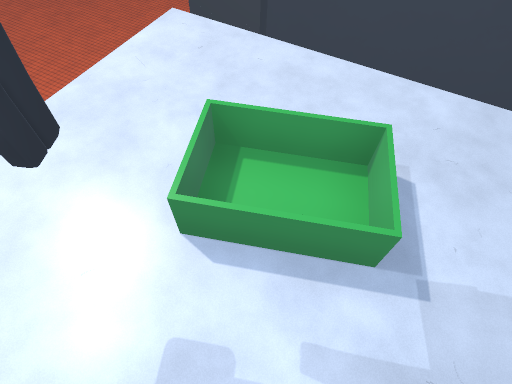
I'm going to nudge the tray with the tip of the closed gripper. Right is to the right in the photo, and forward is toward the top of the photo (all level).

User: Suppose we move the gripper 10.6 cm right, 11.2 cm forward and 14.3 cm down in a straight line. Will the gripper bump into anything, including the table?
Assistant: Yes
